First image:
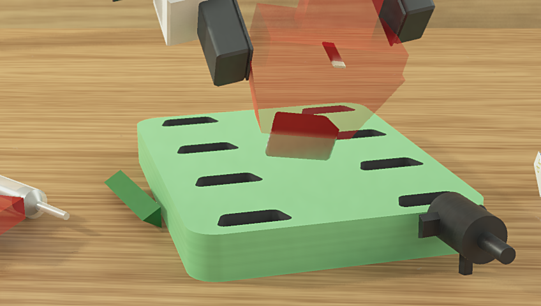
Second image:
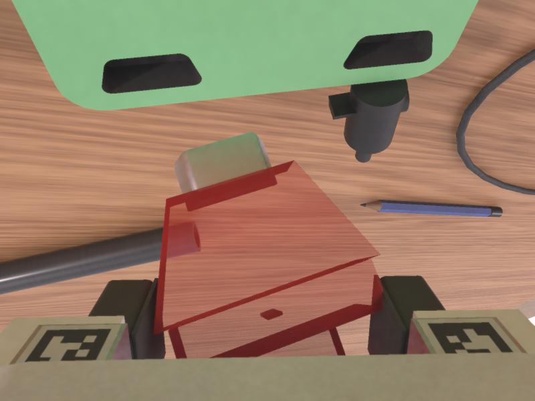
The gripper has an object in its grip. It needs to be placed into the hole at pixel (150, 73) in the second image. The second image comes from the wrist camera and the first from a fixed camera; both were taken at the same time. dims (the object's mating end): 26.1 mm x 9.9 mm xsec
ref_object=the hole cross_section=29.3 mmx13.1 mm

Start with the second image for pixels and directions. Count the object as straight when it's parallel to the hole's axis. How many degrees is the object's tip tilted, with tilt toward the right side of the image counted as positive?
-10.9°
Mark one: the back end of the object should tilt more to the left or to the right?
left
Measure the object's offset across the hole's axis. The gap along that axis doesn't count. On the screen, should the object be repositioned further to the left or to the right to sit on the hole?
It should be repositioned further to the left.
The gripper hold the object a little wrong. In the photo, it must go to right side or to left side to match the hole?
Left side
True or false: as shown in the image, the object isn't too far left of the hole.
True
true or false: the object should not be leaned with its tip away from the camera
false
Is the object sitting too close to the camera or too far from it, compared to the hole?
Too far
